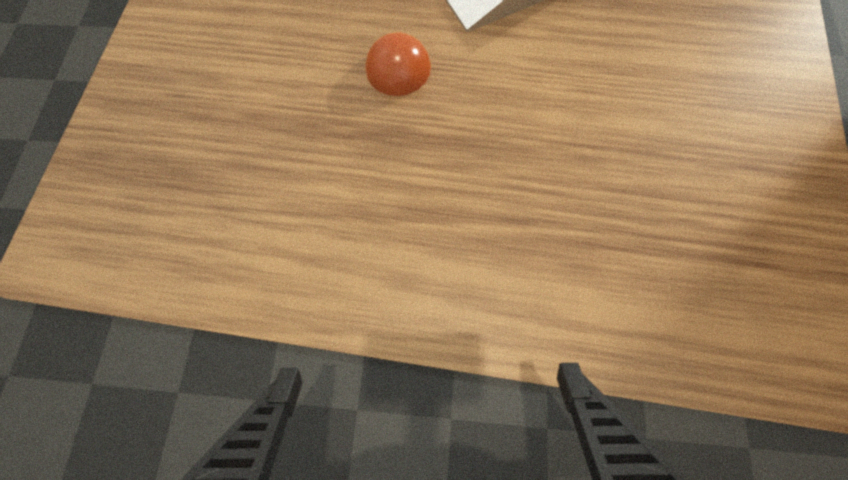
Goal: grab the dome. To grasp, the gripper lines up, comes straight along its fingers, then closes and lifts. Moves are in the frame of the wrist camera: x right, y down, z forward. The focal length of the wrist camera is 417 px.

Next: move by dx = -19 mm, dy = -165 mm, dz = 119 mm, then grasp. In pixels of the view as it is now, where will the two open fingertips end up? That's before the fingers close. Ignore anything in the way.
(326, 61) and (468, 55)

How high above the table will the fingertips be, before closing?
7 mm

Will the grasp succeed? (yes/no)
yes
